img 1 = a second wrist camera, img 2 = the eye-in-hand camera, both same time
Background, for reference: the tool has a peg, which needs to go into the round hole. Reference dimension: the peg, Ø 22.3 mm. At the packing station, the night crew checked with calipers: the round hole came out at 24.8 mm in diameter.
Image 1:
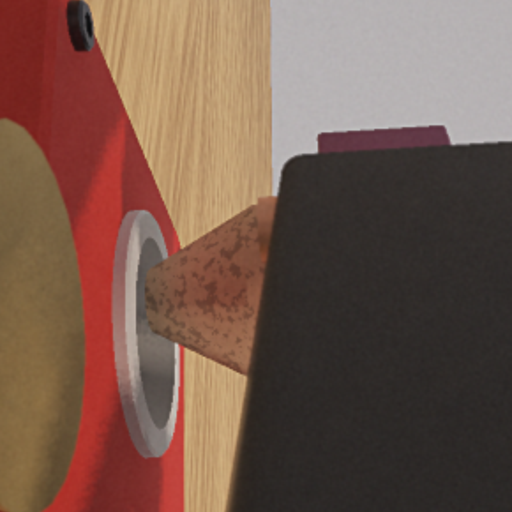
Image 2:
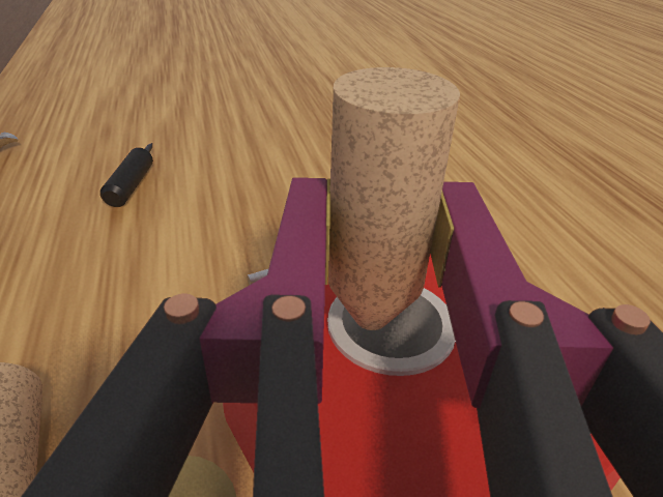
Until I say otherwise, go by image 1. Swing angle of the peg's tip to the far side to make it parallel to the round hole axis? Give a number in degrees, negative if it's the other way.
-0.9
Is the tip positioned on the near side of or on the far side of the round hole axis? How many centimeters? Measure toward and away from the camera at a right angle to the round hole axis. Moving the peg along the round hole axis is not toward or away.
Near side, 0.3 cm
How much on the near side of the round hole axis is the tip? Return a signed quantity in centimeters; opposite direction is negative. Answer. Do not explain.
0.3
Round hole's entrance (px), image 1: (157, 333)
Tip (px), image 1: (152, 300)
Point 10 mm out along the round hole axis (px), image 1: (234, 328)
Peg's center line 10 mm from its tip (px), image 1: (231, 296)
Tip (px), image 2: (371, 318)
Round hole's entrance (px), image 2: (392, 319)
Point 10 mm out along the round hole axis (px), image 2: (396, 289)
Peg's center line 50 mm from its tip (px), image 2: (391, 129)
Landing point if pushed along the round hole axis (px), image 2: (371, 318)
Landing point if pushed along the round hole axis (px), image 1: (150, 301)
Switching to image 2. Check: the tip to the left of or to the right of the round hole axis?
Left
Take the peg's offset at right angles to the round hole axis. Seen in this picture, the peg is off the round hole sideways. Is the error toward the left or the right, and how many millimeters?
Toward the left, 5 mm
